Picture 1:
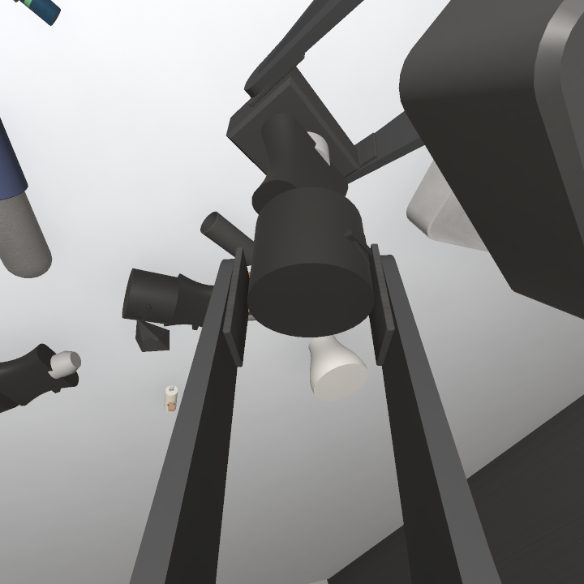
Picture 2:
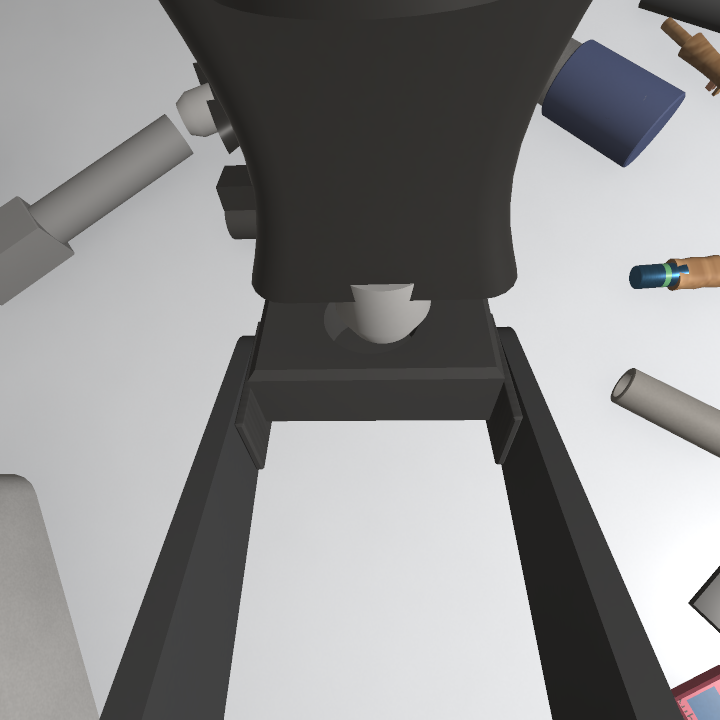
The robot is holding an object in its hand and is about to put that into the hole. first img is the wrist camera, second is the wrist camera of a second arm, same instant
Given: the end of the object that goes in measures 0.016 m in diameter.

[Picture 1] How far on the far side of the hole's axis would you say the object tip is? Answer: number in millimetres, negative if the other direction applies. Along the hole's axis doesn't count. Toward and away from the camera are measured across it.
-4.5
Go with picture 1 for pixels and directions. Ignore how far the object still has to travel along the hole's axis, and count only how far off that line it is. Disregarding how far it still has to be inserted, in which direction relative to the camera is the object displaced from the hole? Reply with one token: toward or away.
toward
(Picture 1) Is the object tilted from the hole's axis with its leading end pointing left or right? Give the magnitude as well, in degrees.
0°
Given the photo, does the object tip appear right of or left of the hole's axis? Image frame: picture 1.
right
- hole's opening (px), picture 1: x=301, y=151
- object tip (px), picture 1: x=306, y=146
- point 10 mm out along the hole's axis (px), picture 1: x=301, y=166
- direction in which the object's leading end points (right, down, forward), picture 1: [0.01, -0.79, 0.61]
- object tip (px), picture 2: x=382, y=318
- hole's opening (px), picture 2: x=371, y=315
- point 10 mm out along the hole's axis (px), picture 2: x=369, y=276
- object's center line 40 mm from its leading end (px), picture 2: x=378, y=53
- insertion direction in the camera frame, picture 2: [0.05, 0.60, 0.80]
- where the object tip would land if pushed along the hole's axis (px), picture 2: x=383, y=333
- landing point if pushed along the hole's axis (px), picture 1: x=306, y=140
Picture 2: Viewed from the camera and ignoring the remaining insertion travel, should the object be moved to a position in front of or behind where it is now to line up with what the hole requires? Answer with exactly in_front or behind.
behind
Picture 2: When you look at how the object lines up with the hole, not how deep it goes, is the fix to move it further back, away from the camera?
Yes
